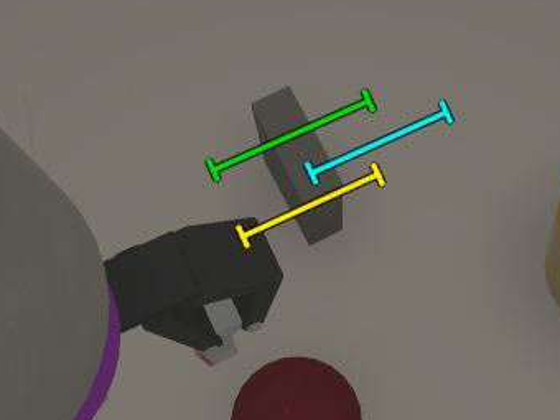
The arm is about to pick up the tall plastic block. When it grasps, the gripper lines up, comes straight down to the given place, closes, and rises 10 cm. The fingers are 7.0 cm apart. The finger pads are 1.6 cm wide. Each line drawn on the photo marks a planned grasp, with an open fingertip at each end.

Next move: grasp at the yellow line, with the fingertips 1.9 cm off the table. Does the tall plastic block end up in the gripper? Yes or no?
Yes
